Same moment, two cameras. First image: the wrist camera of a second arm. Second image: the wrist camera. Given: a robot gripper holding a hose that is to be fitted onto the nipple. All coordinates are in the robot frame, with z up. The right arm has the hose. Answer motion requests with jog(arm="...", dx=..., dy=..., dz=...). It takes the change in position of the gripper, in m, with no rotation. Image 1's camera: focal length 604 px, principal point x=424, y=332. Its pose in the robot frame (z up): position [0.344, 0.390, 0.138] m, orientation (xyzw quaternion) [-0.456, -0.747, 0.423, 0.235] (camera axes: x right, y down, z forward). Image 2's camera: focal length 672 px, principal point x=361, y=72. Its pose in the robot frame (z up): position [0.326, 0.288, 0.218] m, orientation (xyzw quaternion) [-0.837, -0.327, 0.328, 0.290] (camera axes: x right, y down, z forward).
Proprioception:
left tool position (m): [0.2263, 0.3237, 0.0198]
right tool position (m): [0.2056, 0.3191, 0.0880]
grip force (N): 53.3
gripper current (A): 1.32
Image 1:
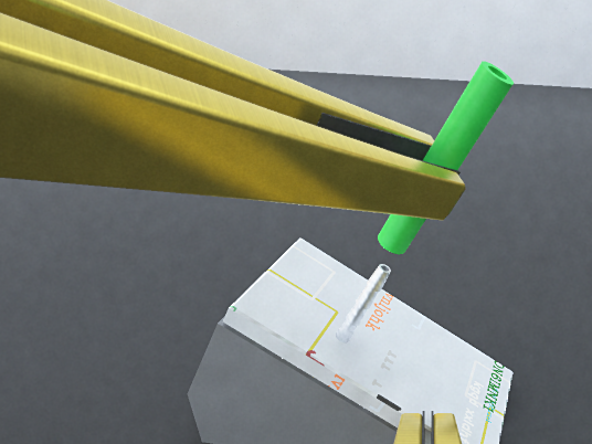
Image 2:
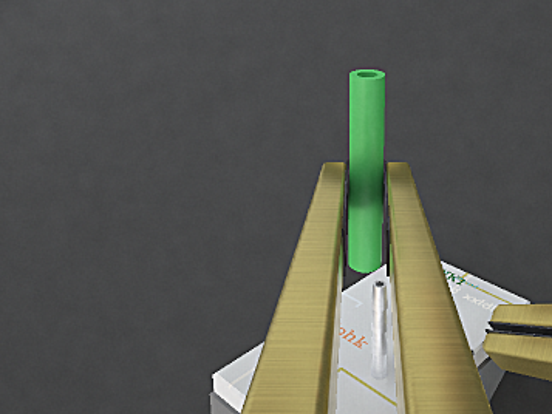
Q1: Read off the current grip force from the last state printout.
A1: 53.3 N

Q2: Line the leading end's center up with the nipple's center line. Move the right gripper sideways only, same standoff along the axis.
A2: jog(arm="right", dx=0.0029, dy=0.0026, dz=-0.0011)
